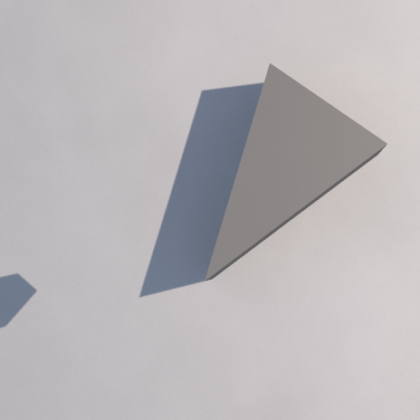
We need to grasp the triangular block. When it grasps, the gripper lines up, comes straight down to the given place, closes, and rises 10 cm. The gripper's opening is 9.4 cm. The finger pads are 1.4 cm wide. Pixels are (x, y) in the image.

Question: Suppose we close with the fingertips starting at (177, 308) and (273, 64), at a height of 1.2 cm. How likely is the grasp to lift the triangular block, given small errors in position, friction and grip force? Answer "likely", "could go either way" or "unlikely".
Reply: could go either way
